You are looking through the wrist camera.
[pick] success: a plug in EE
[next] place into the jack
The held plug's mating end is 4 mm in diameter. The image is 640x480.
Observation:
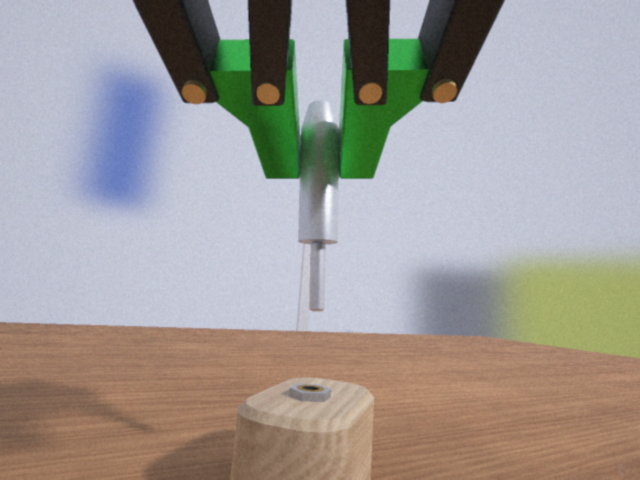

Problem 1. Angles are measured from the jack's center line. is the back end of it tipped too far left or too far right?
left

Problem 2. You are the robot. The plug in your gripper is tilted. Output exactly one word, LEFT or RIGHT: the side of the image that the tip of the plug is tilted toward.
RIGHT
